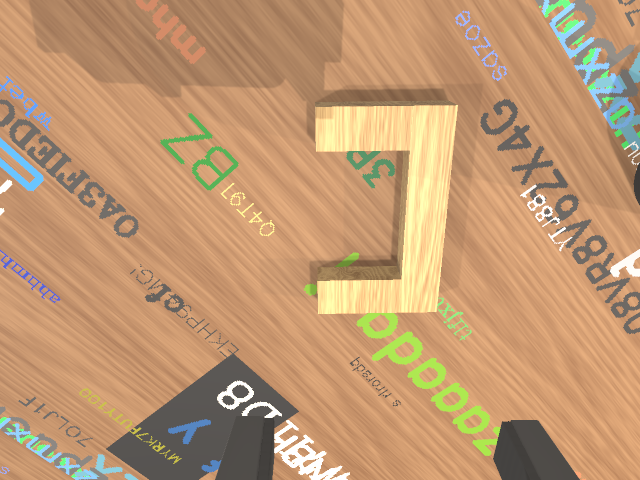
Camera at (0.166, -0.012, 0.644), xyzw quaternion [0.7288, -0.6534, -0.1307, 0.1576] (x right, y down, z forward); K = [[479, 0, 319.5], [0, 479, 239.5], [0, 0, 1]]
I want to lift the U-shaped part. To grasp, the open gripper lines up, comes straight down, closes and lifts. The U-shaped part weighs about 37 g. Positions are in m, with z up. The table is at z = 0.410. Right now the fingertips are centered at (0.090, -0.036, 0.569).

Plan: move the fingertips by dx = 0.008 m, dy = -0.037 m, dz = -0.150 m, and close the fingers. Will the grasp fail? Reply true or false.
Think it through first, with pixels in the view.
Open fingertips: (372, 193) and (466, 196)
Their height above the table: 0.009 m
Way in: clear.
The fingers overlap it by 0.007 m from their tips.
Width at the pads: 0.020 m
Once gripped, the pads press on it head-on.
Weight: about 37 g
Center of mass: (394, 213), 0.017 m horizontally from the middle of where it's gripped
The pads can hold that.
Answer: false
